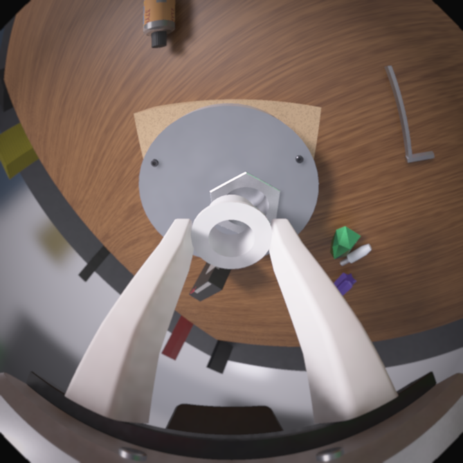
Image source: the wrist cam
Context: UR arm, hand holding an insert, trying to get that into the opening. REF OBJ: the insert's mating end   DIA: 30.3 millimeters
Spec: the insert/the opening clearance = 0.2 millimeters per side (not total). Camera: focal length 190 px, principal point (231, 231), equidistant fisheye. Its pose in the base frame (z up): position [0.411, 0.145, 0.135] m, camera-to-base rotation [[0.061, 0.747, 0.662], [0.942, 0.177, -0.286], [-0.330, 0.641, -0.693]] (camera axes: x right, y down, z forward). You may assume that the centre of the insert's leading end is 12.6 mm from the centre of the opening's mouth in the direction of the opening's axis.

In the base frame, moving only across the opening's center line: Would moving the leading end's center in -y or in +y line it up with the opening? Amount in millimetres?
+y, 8 mm

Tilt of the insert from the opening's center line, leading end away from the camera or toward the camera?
away

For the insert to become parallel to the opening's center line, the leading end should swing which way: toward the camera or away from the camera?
toward

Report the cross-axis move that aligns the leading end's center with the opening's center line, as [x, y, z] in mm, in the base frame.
[1.7, 8.2, -2.8]

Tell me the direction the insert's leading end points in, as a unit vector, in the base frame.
[0.13, -0.34, -0.93]

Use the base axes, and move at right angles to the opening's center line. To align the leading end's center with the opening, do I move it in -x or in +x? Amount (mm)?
+x, 2 mm

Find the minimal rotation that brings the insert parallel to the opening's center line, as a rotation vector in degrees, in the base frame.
[1, 8, -3]

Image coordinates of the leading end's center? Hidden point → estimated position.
(231, 218)

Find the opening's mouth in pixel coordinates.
(245, 207)

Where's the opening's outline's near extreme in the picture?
(245, 187)

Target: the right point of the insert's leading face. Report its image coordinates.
(257, 217)

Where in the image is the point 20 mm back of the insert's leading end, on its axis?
(231, 238)

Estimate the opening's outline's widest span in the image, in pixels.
47 px

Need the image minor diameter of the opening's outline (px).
39 px

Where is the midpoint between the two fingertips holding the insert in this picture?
(231, 233)

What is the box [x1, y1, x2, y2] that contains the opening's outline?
[221, 187, 268, 225]

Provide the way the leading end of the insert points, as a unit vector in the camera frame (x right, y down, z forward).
[0.00, -0.56, 0.83]

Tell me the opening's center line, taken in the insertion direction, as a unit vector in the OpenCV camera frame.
[0.01, -0.67, 0.74]

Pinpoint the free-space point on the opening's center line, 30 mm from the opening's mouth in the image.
(247, 241)

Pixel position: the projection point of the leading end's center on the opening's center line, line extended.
(246, 220)

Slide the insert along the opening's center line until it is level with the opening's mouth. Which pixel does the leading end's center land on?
(231, 206)

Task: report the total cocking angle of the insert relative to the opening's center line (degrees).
8 degrees
